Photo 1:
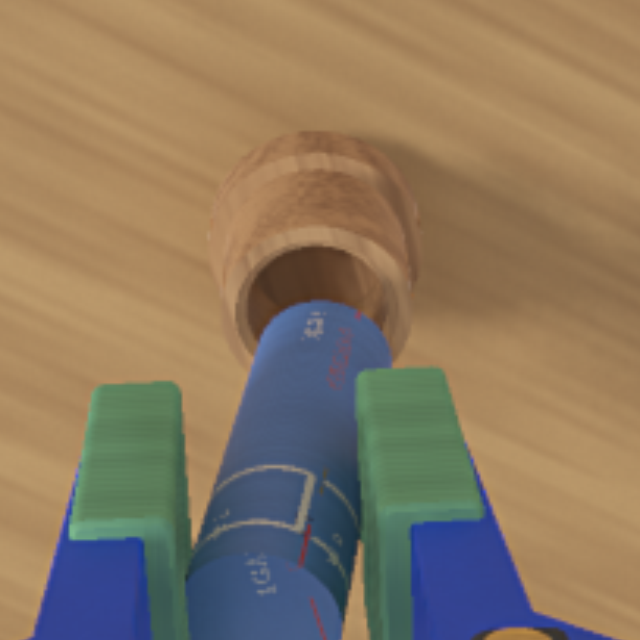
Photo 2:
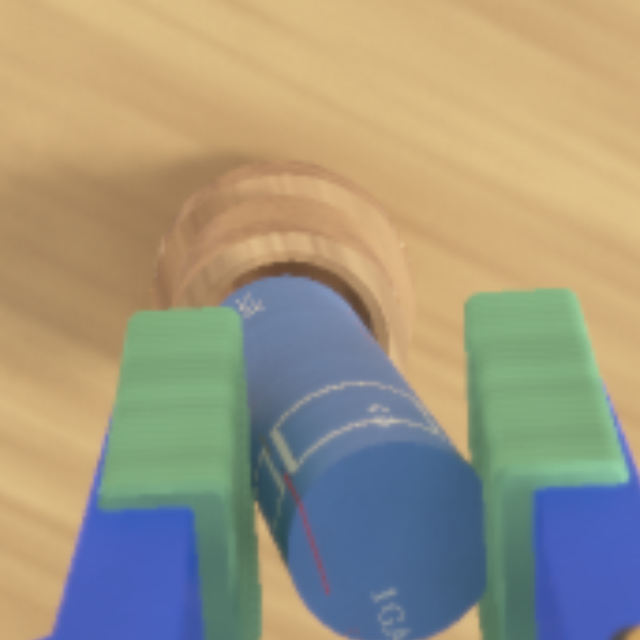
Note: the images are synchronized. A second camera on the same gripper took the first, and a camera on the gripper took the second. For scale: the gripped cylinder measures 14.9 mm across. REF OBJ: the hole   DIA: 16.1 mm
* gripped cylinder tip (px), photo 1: (324, 361)
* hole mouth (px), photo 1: (316, 313)
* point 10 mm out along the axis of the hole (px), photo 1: (317, 355)
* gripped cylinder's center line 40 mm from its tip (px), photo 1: (272, 567)
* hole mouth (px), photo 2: (288, 349)
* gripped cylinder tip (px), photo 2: (282, 358)
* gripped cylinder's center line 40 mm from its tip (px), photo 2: (370, 504)
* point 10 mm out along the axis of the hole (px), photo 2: (292, 380)
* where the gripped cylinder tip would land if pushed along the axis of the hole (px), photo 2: (280, 333)
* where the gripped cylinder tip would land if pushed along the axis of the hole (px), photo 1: (323, 326)
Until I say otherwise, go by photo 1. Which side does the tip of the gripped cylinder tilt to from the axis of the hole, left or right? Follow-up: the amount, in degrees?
right, 7.6 degrees
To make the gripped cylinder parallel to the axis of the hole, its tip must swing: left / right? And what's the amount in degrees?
left, 7.6 degrees
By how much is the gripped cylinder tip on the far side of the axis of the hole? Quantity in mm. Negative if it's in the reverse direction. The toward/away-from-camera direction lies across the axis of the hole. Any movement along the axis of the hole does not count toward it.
1.6
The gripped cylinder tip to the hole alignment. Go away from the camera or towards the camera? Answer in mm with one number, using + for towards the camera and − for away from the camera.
1.6
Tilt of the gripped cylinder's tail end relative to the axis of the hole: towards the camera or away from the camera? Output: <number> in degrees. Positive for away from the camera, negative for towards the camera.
0.0
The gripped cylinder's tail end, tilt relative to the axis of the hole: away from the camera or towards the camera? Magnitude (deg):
0.0 degrees
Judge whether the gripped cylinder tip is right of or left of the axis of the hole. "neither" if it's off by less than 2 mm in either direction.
neither
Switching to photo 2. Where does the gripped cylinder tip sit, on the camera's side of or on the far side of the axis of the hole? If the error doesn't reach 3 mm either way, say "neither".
neither
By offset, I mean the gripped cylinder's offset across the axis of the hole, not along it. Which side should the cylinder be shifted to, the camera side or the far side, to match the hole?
The far side, 1.6 mm.
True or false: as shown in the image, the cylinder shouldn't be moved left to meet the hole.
True
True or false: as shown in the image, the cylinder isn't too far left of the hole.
False
